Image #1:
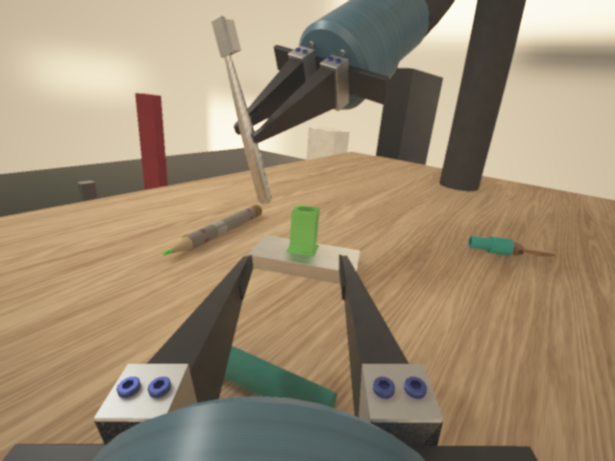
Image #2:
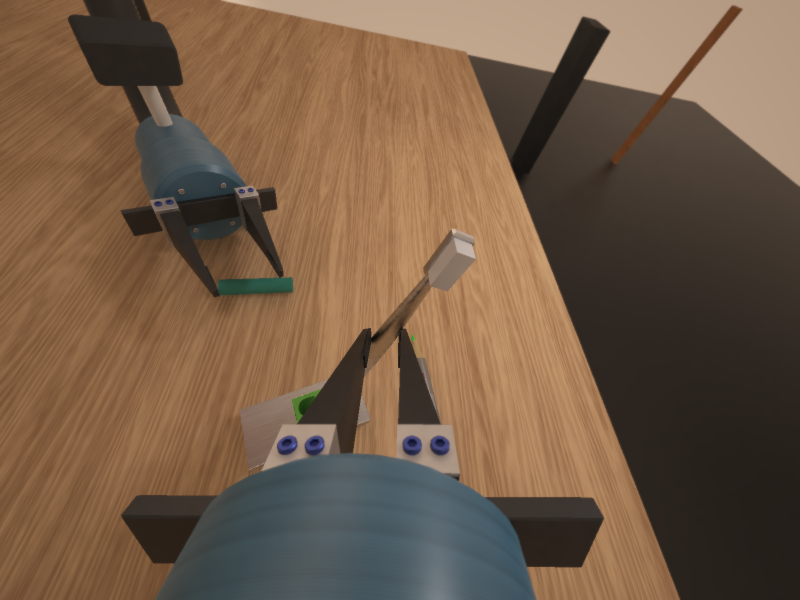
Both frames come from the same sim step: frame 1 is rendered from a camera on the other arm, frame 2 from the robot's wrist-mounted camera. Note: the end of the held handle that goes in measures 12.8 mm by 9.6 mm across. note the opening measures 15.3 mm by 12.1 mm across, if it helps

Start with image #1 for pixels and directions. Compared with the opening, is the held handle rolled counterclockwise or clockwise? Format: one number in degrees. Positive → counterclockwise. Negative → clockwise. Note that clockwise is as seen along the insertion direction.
-24

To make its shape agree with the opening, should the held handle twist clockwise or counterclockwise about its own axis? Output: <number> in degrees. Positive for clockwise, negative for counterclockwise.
-24

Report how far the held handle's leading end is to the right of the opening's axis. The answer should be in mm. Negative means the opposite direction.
-33.8

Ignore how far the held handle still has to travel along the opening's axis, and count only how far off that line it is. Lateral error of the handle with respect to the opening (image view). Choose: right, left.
Left

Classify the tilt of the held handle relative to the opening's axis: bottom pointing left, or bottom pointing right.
Right

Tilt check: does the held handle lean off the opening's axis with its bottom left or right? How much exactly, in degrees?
17° right

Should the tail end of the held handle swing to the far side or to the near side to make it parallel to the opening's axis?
Near side

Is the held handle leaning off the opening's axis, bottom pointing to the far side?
No

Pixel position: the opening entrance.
(306, 209)

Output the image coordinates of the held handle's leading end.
(266, 203)

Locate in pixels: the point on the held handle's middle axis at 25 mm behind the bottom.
(258, 174)

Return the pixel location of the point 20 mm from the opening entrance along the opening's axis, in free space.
(307, 186)

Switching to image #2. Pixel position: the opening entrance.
(310, 405)

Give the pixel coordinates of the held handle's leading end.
(352, 378)

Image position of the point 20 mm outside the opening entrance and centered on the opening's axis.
(307, 397)

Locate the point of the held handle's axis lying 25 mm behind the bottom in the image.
(365, 362)

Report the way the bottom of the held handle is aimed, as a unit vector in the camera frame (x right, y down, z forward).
[-0.43, 0.59, 0.68]

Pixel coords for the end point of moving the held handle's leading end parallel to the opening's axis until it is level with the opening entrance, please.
(352, 379)

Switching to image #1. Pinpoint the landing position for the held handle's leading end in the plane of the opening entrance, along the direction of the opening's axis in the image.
(265, 206)
